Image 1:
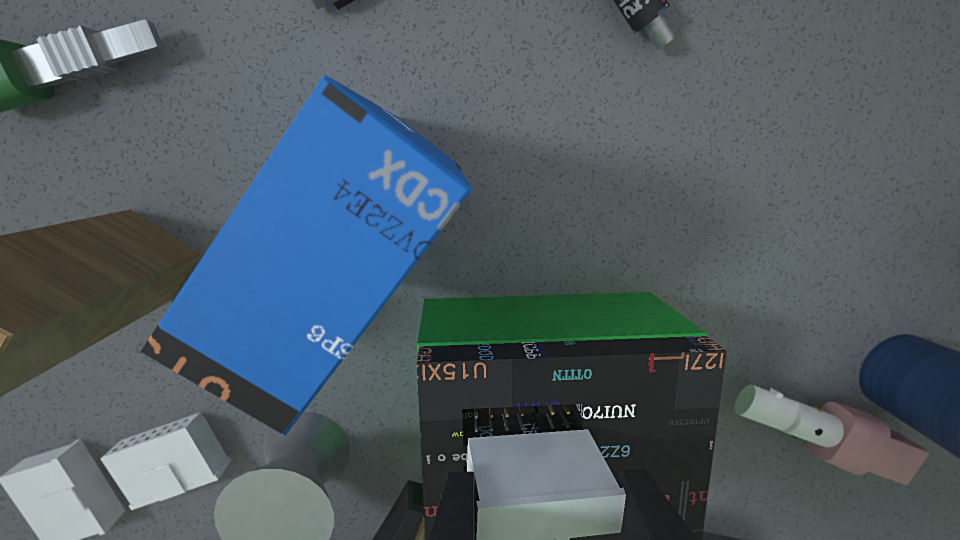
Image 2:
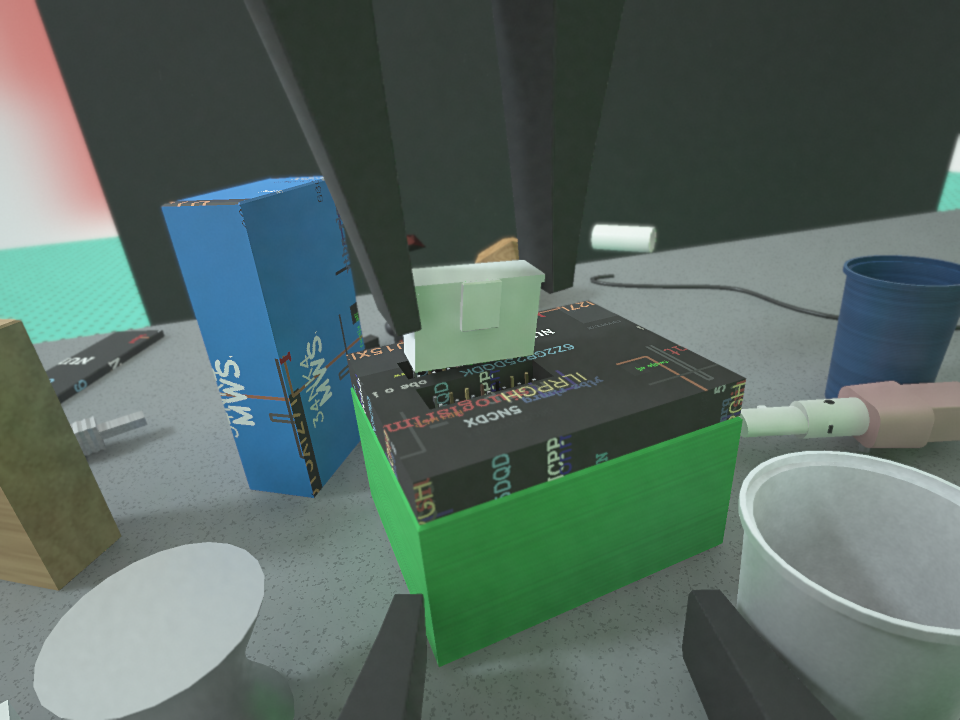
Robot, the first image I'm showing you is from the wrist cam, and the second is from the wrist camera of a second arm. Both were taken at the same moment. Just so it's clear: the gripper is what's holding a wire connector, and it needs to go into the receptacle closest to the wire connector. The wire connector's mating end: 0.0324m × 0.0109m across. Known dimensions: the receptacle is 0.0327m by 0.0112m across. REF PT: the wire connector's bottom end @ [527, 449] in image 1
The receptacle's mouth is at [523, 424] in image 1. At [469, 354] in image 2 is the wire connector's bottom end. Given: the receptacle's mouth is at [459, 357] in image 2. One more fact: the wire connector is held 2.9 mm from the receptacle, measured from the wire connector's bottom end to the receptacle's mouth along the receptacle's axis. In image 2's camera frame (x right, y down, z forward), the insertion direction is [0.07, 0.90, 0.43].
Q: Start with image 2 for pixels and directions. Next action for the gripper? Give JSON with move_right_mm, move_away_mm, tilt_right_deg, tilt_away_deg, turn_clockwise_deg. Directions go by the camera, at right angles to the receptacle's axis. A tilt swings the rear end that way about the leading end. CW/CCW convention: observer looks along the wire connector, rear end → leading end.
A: {"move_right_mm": -2.6, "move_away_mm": 5.0, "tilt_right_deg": -6, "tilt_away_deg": 4, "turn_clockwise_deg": -2}

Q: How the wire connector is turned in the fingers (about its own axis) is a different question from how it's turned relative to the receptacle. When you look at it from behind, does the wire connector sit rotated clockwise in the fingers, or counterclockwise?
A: clockwise

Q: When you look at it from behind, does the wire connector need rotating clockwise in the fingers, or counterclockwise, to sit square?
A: counterclockwise
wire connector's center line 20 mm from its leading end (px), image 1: [548, 510]
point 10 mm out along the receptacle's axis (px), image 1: [529, 447]
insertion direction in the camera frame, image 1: [-0.07, -0.25, 0.97]
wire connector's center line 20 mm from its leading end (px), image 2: [472, 283]
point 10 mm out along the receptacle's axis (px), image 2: [456, 323]
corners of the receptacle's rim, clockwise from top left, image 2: [396, 363], [504, 337], [521, 351], [408, 379]
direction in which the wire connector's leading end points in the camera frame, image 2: [-0.05, 0.87, 0.49]
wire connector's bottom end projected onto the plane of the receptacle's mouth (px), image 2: [469, 364]
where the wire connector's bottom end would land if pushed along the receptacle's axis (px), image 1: [525, 443]
